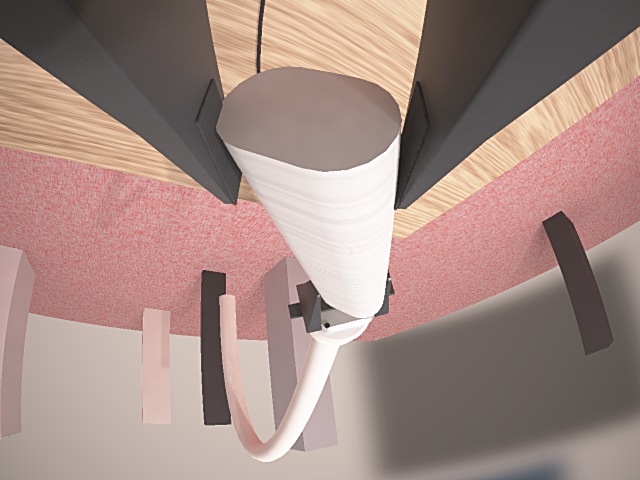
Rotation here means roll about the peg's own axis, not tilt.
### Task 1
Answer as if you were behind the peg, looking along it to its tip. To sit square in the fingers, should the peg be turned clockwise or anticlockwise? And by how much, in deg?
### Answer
25° anticlockwise
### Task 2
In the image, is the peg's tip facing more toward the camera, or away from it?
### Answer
away
